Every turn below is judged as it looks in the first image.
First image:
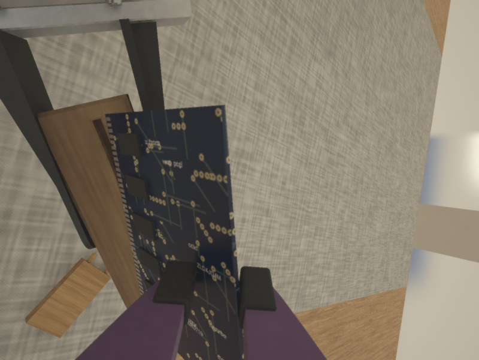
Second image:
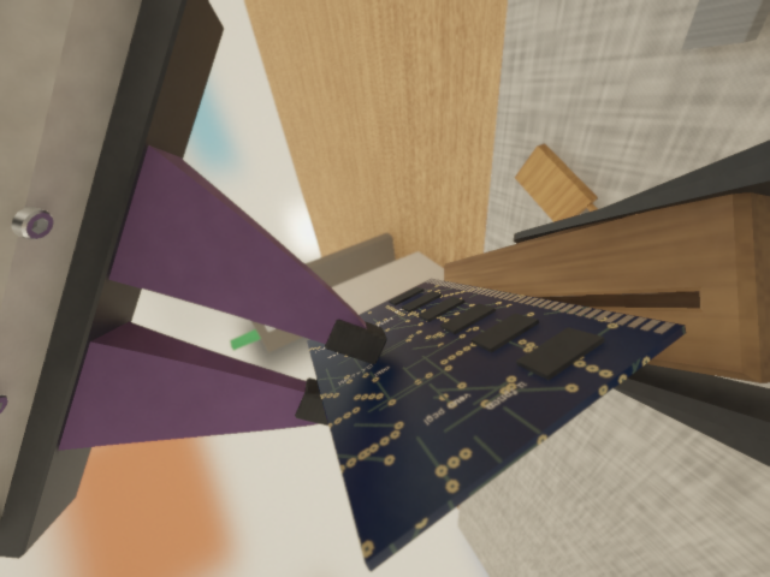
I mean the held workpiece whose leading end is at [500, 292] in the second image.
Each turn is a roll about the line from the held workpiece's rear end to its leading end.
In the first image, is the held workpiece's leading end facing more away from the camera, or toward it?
away

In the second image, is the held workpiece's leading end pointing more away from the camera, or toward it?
away

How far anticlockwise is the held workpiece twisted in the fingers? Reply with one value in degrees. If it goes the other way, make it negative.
13.6
